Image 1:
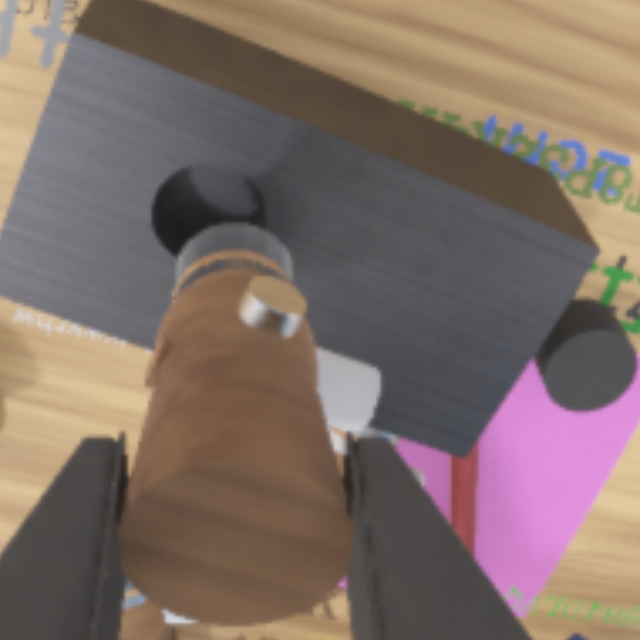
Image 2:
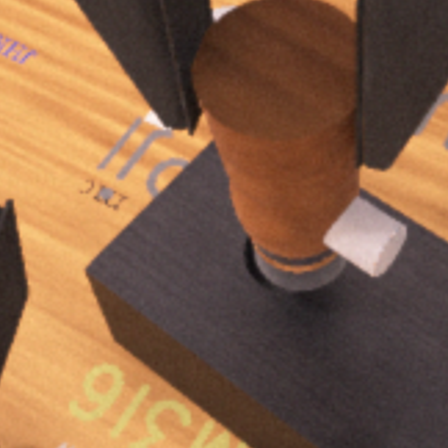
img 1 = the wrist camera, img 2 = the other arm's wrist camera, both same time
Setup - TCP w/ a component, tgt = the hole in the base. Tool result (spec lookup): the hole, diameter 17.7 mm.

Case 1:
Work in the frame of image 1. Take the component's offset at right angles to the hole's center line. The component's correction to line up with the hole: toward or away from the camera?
Toward

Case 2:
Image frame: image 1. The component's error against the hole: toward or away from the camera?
Away

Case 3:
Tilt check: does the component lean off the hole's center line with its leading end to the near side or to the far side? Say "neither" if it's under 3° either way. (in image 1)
neither

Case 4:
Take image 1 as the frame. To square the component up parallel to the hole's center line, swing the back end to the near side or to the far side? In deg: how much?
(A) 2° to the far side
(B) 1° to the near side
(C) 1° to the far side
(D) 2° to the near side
D
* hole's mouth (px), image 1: [208, 216]
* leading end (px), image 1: [234, 272]
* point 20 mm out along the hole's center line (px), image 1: [205, 280]
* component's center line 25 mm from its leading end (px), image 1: [235, 374]
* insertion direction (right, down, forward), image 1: [0.00, -0.51, 0.86]
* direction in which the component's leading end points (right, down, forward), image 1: [0.00, -0.54, 0.84]
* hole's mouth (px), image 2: [290, 251]
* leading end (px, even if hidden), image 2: [302, 248]
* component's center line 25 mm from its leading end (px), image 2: [294, 177]
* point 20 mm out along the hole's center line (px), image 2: [284, 195]
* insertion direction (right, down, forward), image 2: [0.03, 0.62, 0.78]
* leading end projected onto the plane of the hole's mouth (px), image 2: [304, 275]
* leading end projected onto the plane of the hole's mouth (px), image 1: [234, 240]

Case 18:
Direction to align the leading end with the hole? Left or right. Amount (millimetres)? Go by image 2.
2 mm left

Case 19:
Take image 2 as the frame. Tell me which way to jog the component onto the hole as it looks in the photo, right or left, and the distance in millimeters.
Left, 2 millimeters
